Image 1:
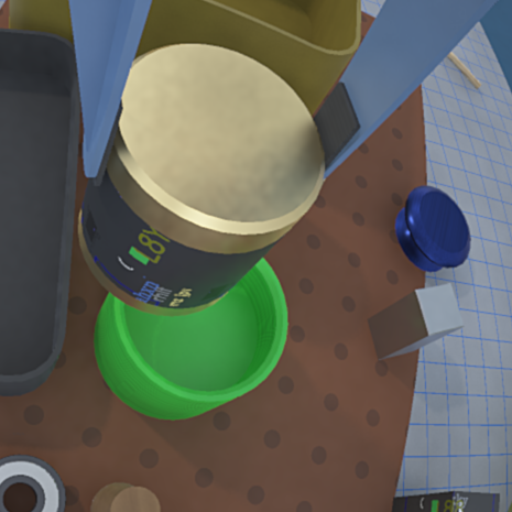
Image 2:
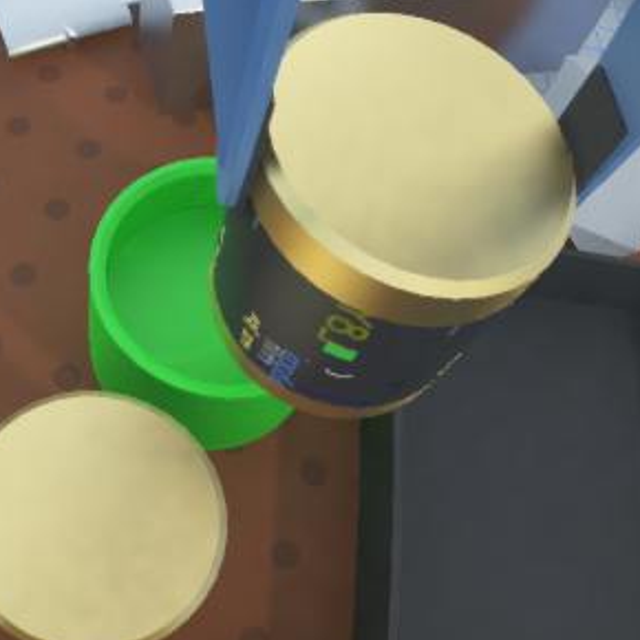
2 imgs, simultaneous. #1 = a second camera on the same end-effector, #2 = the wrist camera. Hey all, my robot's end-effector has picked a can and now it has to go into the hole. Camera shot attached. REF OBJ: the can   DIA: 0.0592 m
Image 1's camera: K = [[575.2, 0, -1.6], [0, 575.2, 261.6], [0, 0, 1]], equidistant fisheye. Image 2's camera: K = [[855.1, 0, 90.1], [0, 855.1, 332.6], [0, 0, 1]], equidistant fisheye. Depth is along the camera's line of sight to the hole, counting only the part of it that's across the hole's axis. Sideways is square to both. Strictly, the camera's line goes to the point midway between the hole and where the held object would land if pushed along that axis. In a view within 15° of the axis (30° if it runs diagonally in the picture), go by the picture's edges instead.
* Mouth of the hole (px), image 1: (205, 308)
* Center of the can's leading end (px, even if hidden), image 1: (162, 235)
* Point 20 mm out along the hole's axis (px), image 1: (223, 289)
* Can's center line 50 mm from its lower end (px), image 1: (207, 155)
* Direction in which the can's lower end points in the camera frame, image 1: [0.00, 0.39, 0.92]
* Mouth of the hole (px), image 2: (225, 269)
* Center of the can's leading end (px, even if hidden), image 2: (333, 298)
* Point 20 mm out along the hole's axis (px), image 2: (236, 230)
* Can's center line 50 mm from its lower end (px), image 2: (401, 180)
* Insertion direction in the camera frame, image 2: [0.00, 0.39, 0.92]
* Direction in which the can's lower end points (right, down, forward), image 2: [0.00, 0.39, 0.92]
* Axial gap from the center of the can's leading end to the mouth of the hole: 22.5 mm
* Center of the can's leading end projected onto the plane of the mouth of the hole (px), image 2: (311, 336)
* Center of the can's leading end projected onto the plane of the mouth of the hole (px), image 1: (147, 261)

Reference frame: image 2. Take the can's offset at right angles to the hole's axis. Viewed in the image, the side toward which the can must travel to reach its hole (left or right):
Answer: Left

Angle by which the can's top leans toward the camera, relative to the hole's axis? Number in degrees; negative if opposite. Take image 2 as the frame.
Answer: 0

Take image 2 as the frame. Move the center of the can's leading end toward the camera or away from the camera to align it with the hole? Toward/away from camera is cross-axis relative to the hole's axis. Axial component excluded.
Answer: Away

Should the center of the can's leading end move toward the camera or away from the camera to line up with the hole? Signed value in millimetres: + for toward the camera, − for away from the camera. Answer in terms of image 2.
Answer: -7.7

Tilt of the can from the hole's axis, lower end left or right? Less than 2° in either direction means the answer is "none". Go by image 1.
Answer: none

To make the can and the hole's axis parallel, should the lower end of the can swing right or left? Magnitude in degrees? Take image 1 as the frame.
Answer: 0°

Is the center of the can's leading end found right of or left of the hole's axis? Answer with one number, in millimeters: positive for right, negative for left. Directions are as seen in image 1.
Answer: -21.1

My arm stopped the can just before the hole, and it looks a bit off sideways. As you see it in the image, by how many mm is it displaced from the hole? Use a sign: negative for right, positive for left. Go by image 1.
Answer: +21.1 mm
